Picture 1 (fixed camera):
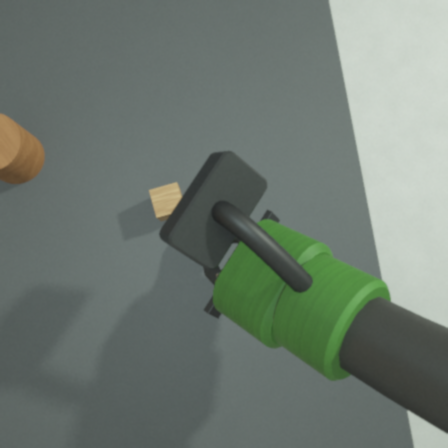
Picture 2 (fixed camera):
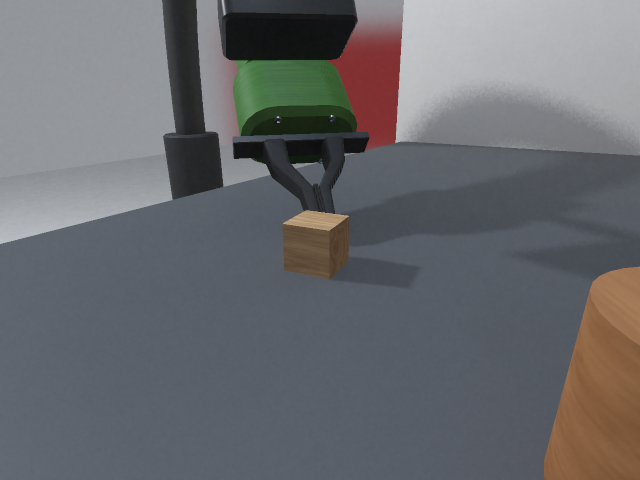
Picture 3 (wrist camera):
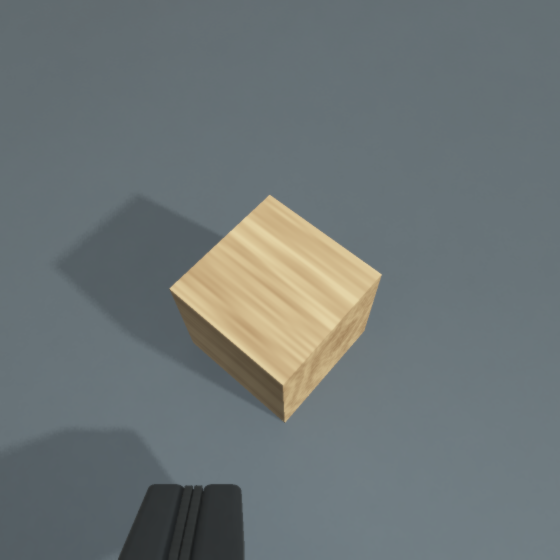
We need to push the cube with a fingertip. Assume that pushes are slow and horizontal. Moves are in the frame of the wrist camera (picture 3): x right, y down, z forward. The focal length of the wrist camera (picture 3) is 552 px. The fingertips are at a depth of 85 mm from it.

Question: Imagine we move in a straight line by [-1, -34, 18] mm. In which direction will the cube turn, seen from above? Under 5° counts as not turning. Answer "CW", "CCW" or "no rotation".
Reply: CW

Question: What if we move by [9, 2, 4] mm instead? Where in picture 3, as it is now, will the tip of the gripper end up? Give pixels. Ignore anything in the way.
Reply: [255, 513]

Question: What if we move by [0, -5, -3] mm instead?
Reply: [194, 491]

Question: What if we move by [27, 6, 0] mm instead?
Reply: [374, 555]

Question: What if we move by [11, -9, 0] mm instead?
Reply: [270, 455]
